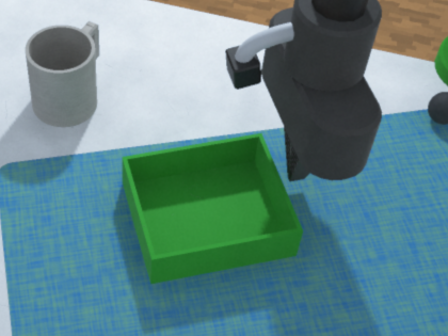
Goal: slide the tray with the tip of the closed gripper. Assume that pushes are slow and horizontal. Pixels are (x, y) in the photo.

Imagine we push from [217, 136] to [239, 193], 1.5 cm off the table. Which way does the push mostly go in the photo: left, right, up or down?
down

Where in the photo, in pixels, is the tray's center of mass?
[207, 209]

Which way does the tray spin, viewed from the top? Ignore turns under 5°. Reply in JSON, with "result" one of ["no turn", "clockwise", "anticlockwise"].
{"result": "clockwise"}
